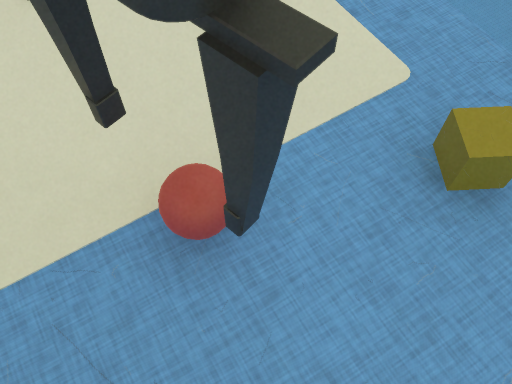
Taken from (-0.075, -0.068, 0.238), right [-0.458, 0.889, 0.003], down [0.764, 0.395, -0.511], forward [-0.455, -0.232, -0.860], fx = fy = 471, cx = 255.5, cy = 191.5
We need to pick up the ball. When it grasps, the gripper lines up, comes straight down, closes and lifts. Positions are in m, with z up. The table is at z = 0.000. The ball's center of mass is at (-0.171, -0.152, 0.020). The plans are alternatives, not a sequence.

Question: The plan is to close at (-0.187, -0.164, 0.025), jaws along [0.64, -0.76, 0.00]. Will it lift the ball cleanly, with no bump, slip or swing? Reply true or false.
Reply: false

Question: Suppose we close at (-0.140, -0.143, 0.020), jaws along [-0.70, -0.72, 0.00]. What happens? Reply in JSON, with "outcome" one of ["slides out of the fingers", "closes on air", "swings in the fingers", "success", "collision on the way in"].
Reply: {"outcome": "collision on the way in"}

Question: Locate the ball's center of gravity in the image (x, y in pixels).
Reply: (197, 201)

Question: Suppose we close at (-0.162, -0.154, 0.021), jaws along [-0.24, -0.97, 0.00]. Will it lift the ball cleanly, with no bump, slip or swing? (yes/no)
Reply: yes

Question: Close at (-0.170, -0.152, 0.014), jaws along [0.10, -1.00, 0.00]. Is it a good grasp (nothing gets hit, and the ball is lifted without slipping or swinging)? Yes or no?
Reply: Yes

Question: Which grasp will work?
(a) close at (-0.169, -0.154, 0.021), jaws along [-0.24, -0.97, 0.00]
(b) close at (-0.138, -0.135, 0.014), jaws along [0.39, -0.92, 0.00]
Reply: (a)
